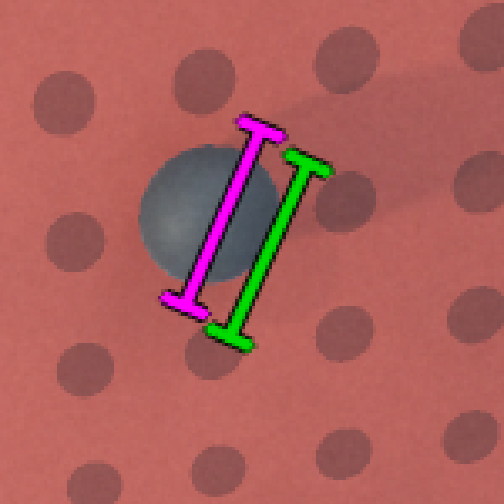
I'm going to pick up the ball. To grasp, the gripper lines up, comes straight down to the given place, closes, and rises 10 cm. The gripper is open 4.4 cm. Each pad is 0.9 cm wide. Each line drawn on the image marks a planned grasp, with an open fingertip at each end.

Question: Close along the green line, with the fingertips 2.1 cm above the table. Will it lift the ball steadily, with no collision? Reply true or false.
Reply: false
